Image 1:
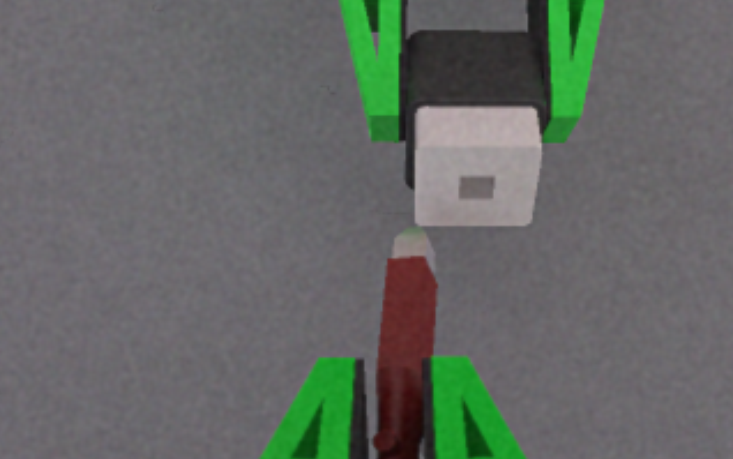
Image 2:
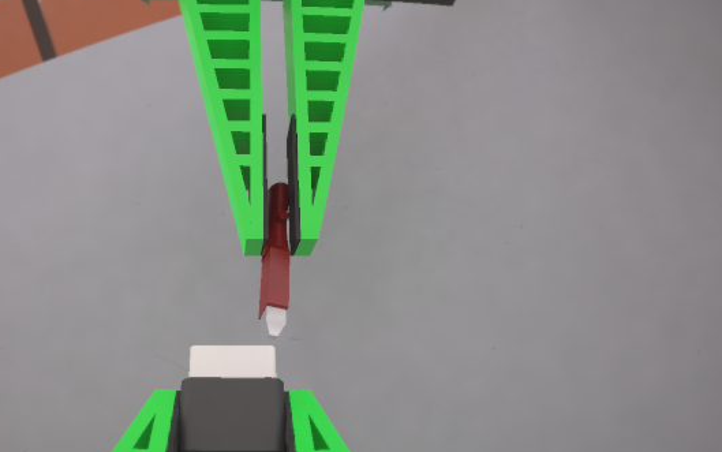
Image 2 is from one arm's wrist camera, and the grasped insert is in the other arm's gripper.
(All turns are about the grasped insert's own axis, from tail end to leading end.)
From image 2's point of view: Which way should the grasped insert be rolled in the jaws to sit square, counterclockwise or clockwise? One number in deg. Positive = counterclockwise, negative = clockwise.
14.5
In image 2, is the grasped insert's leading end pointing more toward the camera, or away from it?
toward
